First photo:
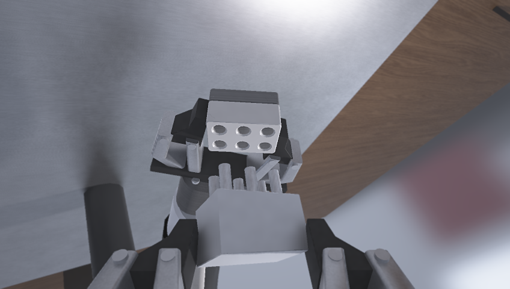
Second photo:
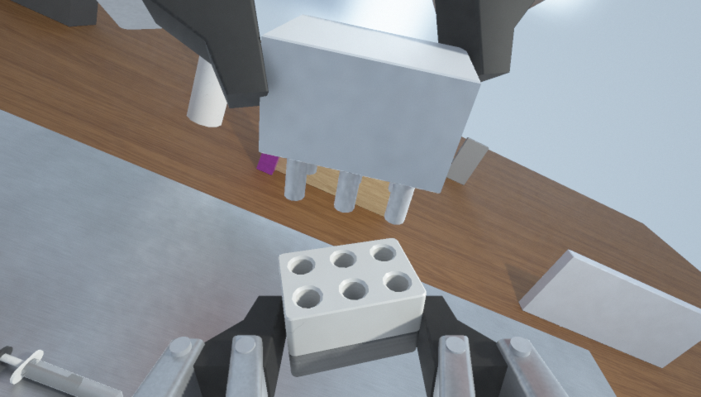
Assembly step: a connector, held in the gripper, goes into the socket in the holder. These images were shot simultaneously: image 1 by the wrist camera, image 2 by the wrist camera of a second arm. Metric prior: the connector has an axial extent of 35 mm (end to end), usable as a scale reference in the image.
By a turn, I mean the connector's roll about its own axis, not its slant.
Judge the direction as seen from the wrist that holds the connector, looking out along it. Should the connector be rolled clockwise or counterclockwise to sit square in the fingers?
Counterclockwise
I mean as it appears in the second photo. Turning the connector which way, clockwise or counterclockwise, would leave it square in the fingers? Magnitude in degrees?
Counterclockwise, 28°
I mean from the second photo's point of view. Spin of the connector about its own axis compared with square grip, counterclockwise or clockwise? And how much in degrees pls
Clockwise, 28°
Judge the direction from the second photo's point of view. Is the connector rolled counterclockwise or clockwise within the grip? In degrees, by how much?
Clockwise, 28°
